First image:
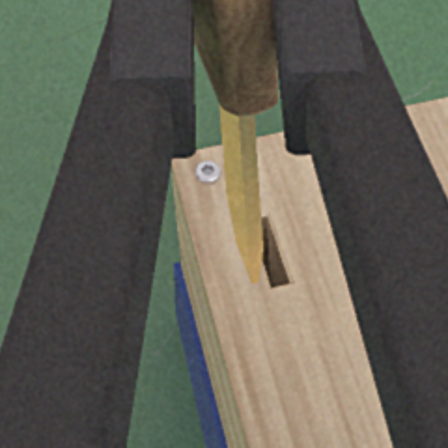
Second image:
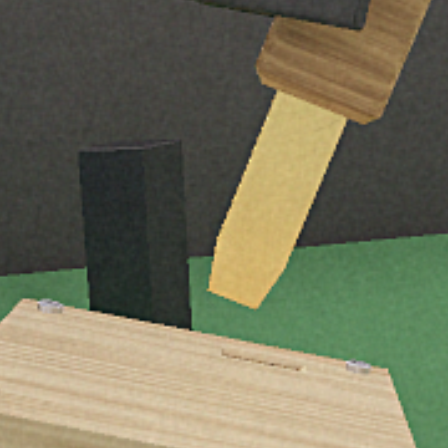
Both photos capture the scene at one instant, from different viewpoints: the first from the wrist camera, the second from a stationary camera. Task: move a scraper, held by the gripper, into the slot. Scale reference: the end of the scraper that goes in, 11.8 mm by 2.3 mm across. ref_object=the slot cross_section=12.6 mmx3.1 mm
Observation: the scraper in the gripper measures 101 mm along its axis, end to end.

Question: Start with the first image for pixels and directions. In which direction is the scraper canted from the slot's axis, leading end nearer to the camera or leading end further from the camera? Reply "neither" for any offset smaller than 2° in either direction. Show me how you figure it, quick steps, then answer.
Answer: Leading end at [247, 262]
30 mm back along its center line: [235, 100]
If it were straight, that would be at [239, 130]
The difference has a component of 32.5 px further from the camera
At about 5.7 px/mm, that's 32.5 / 5.7 = 5.7 mm
Its tail end leans asin(5.7 / 30) = 11° that way, so its leading end points nearer to the camera
So: nearer
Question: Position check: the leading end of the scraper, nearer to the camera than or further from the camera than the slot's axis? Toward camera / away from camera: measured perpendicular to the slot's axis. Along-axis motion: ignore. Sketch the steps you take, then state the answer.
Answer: The first image: leading end at [247, 262], slot at [269, 248]
The second image: leading end at [232, 299], slot at [262, 360]
Let g be the gap along the axis, d the offset away from the first image's camera, and s the offset to the right in the first image
s ≈ -3.5 mm
In the first image it looks -2.0 mm out along the axis: 0.57 g + 0.82 d + 0.01 s = -2.0
In the second image it looks 8.9 mm out along the axis: 0.97 g - 0.04 d - 0.23 s = 8.9
Solving: g = 8.0 mm, d = -8.0 mm
So: nearer
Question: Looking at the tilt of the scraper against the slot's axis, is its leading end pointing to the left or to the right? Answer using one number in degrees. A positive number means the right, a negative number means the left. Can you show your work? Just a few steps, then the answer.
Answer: Leading end at [247, 262]
30 mm back along its center line: [235, 100]
If it were straight, that would be at [239, 130]
The difference has a component of 2.6 px to the left
At about 7.21 px/mm, that's 2.6 / 7.21 = 0.4 mm
Its tail end leans asin(0.4 / 30) = 1° that way, so its leading end points to the right
So: 1
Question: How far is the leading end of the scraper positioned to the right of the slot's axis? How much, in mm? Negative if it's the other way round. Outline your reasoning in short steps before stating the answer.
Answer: Leading end at [247, 262], slot at [269, 248]
Gap along the axis ≈ 8.0 mm
Pushed straight in, it lands at [248, 293]
Its miss has a component of 22.3 px to the left
Scale that way ≈ 6.41 px/mm
Offset = 22.3 / 6.41 = 3.5 mm
So: -3.5
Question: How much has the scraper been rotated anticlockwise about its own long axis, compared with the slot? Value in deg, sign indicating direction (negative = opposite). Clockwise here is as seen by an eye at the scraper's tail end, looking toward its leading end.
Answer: 1
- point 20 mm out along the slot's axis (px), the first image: [265, 167]
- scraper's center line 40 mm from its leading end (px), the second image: [327, 67]
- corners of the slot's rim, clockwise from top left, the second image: [225, 350], [300, 365], [301, 370], [224, 355]
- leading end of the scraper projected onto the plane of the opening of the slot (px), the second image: [222, 345]
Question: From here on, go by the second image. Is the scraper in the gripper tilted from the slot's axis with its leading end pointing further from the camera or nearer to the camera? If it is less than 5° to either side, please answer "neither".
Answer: neither
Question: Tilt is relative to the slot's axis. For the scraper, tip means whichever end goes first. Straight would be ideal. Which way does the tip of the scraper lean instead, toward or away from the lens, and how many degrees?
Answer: Away from the lens, 2°
